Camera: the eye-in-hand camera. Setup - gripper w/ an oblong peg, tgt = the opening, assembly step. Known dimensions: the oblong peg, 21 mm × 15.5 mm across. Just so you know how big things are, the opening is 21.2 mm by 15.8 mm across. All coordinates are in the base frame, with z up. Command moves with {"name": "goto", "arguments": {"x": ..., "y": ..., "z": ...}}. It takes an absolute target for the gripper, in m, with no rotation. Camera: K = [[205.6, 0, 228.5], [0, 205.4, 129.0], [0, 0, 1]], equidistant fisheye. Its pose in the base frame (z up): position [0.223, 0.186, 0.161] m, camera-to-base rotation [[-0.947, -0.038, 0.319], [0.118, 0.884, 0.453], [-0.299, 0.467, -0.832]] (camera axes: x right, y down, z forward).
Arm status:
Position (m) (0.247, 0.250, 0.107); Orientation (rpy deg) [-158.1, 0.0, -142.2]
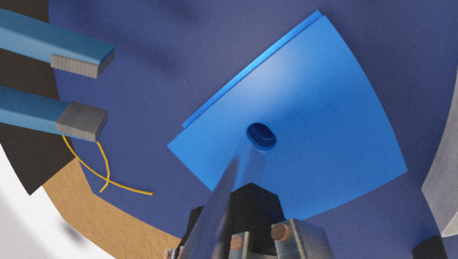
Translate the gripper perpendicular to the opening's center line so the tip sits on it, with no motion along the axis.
{"name": "goto", "arguments": {"x": 0.244, "y": 0.248, "z": 0.107}}

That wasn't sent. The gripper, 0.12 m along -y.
{"name": "goto", "arguments": {"x": 0.247, "y": 0.130, "z": 0.107}}
